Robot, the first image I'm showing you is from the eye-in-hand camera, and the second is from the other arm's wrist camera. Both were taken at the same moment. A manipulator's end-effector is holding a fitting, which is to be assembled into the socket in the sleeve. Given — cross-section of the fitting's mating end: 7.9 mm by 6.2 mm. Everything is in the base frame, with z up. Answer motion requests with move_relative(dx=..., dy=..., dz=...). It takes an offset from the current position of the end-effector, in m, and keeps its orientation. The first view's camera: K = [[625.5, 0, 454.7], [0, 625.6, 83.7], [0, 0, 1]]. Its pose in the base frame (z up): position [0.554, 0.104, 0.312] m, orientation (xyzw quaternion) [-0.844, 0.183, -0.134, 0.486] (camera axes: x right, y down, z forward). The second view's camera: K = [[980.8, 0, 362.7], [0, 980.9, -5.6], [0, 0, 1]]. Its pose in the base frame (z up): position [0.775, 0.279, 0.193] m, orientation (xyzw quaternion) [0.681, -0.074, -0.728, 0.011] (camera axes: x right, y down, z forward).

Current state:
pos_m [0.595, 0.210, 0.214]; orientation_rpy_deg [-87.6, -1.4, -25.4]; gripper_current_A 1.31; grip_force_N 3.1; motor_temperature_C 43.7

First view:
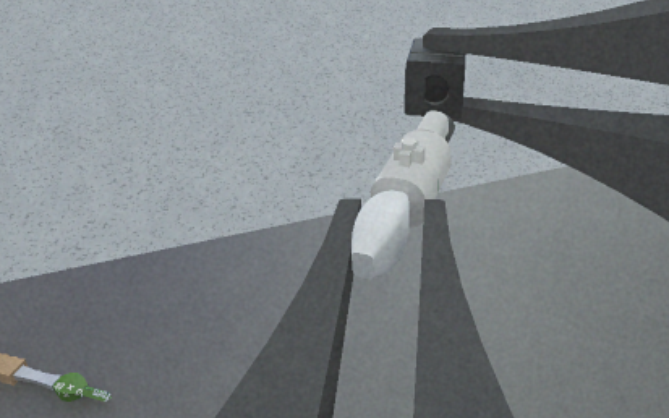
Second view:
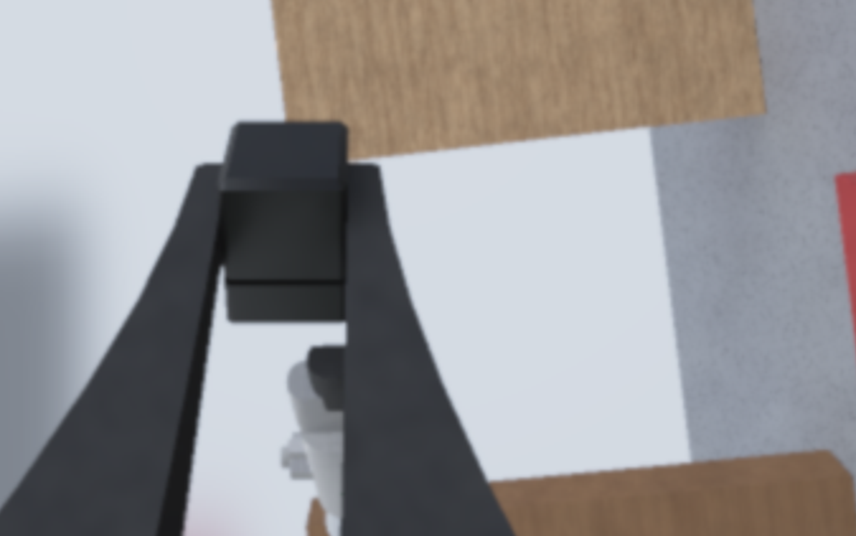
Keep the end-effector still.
move_relative(dx=0.000, dy=0.000, dz=0.000)
